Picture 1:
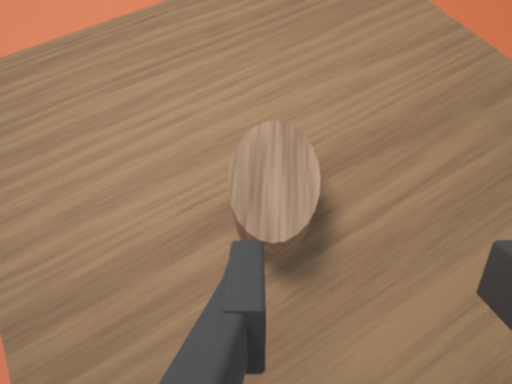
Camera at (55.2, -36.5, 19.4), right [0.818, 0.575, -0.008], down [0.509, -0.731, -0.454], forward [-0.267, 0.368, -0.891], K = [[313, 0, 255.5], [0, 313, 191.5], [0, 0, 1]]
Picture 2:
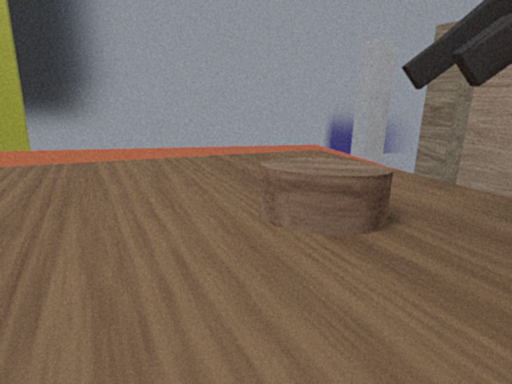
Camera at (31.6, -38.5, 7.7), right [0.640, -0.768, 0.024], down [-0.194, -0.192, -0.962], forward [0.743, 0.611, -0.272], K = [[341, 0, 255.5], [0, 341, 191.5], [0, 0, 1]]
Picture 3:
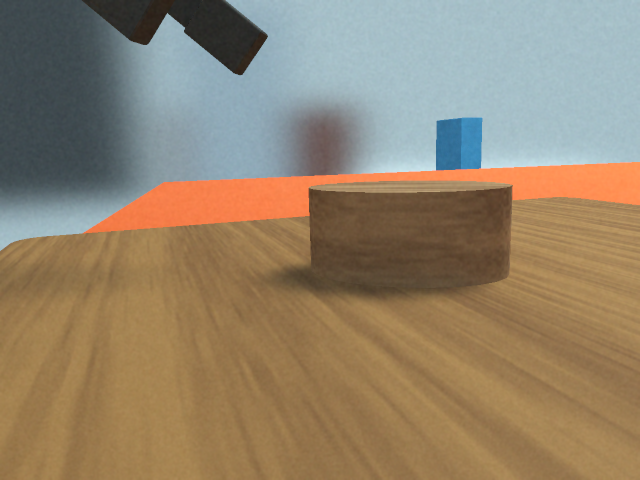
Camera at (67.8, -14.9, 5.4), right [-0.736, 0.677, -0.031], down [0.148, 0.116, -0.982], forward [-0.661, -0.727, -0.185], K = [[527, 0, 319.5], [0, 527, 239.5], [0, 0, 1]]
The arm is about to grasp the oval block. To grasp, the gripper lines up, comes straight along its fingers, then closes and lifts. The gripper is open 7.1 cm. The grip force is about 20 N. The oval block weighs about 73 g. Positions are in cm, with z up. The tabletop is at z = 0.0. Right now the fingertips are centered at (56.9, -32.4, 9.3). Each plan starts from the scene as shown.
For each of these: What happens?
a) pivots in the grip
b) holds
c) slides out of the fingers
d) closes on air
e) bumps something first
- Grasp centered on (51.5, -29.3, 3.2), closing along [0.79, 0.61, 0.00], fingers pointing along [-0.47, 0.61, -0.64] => b
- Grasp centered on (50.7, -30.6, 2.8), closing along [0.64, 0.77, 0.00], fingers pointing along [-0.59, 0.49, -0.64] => e
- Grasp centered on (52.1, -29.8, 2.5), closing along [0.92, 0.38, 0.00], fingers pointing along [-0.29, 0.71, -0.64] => b
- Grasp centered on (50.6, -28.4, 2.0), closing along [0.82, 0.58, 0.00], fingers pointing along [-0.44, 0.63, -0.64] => b
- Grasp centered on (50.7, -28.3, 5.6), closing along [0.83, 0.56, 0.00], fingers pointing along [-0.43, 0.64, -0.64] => d
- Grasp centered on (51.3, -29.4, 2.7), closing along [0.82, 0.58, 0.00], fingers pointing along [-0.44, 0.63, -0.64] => b
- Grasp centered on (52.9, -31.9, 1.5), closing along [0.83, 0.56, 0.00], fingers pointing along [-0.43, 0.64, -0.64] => c
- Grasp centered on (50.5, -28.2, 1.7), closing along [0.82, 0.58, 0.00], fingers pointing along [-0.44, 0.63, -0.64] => b
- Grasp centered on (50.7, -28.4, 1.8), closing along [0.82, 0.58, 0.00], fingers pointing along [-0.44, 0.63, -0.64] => b
